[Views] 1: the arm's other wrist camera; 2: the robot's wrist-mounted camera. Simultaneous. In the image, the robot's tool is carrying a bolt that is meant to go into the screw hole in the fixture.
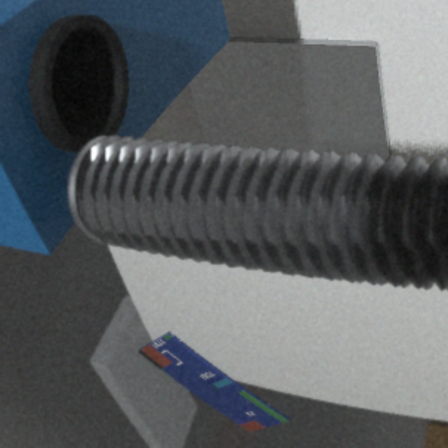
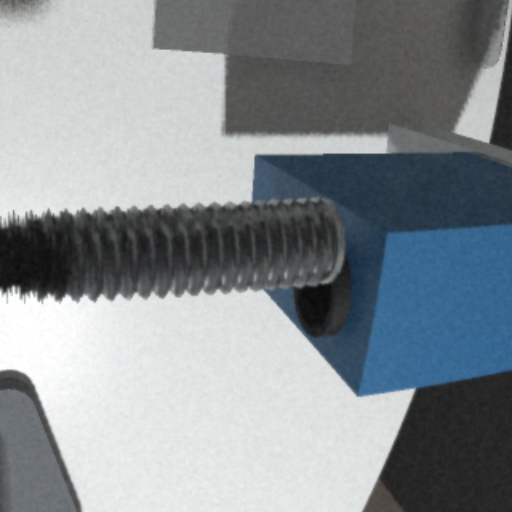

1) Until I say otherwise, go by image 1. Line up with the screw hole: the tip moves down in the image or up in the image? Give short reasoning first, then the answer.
Tip at (101, 188), screw hole at (89, 83)
Gap along the axis ≈ 3.8 mm
Pushed straight in, it lands at (88, 187)
Its miss has a component of 103.8 px down in the image
Scale that way ≈ 5.46 px/mm
Offset = 103.8 / 5.46 = 19.0 mm
=> up
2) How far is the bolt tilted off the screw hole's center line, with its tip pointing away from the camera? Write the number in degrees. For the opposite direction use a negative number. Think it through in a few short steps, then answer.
If it were straight, the bolt would be seen about 47° from end-on
It's seen about 44° from end-on
Its tail end leans 47 - 44 = 3° towards the camera, so its tip points away from the camera
=> 3
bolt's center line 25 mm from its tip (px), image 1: (200, 202)
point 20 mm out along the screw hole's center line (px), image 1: (166, 83)
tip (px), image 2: (325, 240)
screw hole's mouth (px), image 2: (312, 286)
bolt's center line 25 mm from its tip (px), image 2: (224, 247)
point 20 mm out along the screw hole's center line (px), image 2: (238, 290)
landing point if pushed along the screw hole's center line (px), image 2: (340, 239)
